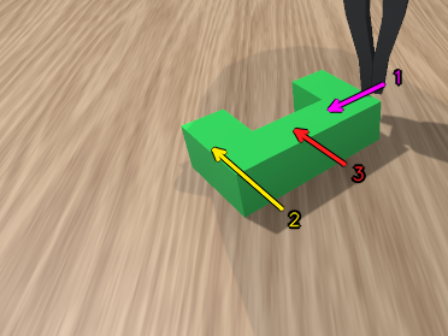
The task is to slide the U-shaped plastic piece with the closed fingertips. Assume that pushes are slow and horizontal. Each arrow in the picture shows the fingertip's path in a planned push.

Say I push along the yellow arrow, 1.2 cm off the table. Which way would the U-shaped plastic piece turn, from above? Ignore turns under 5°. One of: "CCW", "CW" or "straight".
CW
